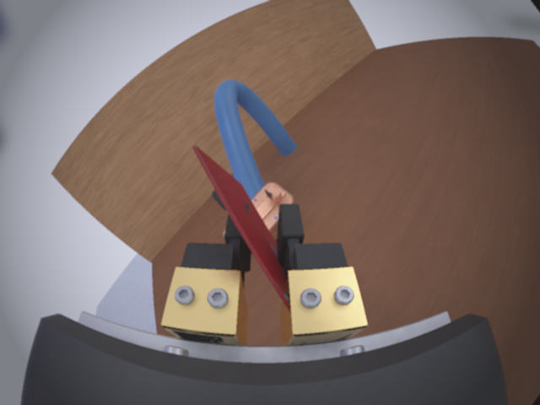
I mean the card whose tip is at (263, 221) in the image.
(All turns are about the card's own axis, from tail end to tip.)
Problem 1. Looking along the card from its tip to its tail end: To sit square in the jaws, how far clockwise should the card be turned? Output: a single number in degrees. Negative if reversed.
-31
